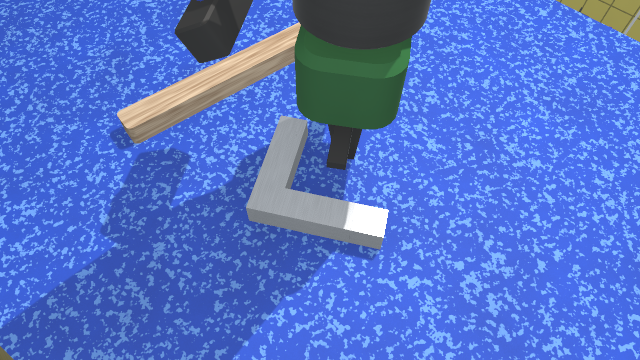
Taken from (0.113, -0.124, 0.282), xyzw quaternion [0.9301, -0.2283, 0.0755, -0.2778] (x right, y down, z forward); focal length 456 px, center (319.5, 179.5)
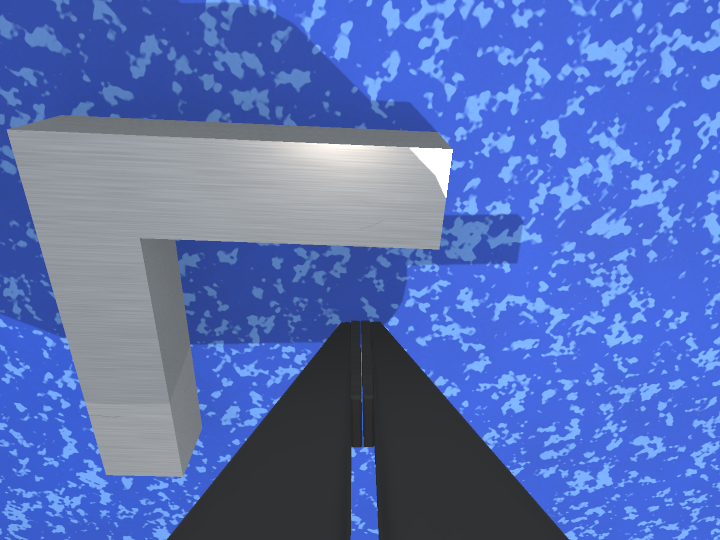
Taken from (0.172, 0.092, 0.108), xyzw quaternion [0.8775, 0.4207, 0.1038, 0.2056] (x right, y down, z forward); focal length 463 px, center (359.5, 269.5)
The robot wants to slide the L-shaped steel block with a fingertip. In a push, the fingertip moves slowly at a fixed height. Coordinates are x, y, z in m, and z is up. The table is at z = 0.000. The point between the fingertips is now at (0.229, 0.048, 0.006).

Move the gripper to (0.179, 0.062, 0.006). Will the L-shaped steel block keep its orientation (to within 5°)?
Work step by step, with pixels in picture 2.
The push goes from (361, 342) to (269, 164).
In picture 2, it goes mostly up.
The center of mass is at (190, 266). Projected to the push's height, it's at (194, 261).
The push's line passes right of the center of mass.
Pushing up, right of the center of mass, turns it counterclockwise.
Answer: No

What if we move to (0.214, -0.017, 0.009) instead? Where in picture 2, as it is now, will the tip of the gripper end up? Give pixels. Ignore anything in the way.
(151, 431)

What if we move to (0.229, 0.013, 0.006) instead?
(265, 406)
